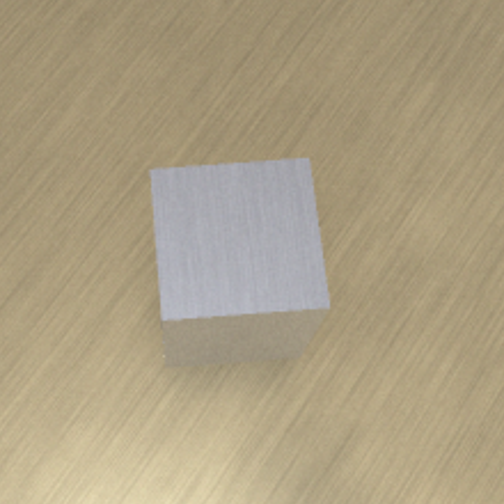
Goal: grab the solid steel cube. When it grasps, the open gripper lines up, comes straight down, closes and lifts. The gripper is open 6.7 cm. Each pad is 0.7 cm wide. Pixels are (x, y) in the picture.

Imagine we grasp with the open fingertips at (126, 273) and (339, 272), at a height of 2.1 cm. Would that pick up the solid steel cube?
Yes
